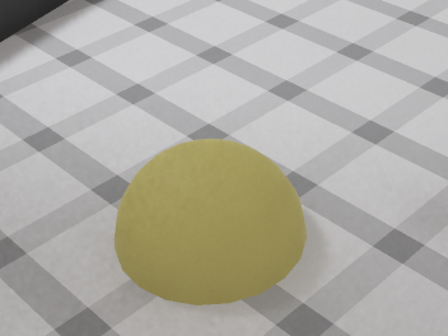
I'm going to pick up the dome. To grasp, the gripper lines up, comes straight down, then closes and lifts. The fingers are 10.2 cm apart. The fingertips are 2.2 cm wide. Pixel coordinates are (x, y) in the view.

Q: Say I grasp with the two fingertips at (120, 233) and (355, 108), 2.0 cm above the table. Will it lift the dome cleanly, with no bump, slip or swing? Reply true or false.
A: false
